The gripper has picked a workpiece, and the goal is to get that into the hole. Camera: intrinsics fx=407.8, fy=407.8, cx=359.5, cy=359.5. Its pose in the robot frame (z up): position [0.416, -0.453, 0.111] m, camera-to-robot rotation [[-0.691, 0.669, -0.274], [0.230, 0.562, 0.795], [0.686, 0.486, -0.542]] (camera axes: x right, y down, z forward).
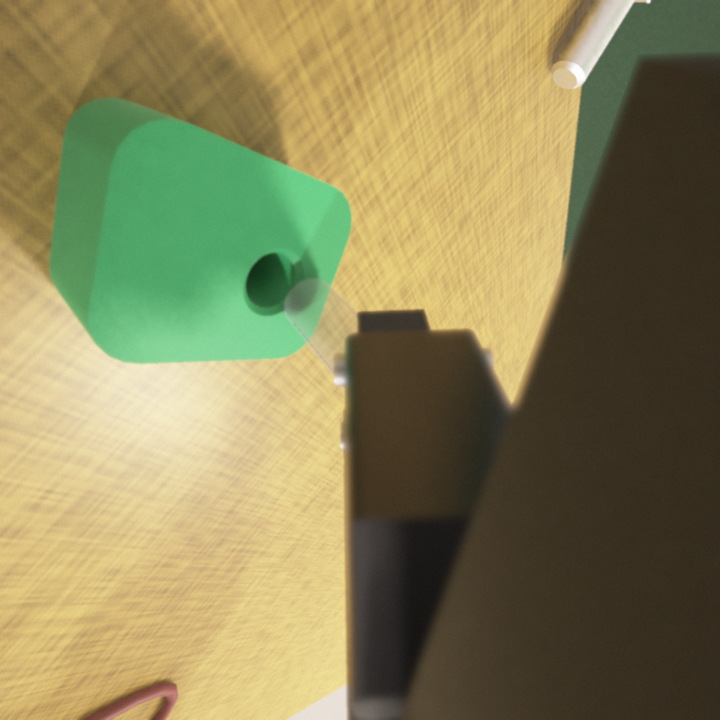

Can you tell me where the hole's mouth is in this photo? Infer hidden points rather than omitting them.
[275, 283]

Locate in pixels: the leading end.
[306, 300]

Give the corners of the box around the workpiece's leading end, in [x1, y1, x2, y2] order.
[284, 278, 327, 320]

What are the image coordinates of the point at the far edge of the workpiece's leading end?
[320, 310]

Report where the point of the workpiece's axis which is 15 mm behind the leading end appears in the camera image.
[333, 329]

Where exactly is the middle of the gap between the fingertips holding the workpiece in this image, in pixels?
[388, 370]

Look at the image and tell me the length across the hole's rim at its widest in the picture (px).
59

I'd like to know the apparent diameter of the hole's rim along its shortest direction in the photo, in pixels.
46

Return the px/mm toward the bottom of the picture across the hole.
3.8

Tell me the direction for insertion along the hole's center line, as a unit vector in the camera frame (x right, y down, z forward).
[-0.69, -0.49, 0.54]

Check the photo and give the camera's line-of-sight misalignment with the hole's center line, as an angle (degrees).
42

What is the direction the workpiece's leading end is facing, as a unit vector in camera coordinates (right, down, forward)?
[-0.54, -0.59, 0.60]

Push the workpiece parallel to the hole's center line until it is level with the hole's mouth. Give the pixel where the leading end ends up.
[301, 296]

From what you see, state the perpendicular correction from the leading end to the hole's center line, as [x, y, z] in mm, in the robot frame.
[4.9, -9.6, 0.0]

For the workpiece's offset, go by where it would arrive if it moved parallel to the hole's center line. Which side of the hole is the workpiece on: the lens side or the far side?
the far side

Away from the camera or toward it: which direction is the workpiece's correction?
Toward the camera.

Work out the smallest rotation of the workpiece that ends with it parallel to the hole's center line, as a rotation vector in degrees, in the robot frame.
[-1, -11, 0]

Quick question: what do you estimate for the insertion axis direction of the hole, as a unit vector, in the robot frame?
[0.00, 0.00, -1.00]

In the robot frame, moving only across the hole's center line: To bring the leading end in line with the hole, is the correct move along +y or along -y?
-y

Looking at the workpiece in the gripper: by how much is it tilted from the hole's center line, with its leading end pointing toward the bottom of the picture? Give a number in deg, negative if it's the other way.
-10

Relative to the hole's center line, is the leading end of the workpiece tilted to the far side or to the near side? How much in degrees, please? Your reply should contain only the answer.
5° to the far side
